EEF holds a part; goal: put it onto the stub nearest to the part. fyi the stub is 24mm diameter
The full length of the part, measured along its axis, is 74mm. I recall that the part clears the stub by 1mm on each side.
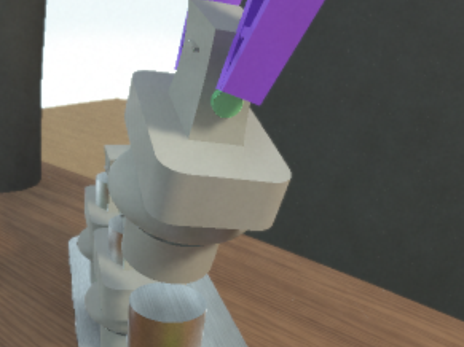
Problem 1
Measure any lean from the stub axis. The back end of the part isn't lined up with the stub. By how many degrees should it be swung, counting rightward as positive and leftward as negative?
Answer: -8°
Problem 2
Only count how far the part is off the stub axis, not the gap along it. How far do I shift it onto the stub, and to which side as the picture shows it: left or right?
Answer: 1.6 mm to the right
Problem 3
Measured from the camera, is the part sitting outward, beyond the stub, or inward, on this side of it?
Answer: Outward
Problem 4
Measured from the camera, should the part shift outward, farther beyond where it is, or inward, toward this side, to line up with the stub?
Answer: Inward
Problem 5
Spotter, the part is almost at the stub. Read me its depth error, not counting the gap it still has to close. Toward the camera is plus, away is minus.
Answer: -5.3 mm
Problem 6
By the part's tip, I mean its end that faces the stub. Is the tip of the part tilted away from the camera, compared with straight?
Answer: Yes
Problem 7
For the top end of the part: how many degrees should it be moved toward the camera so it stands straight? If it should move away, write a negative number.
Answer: -14°
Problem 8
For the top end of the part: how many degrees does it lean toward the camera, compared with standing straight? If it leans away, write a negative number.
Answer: +14°
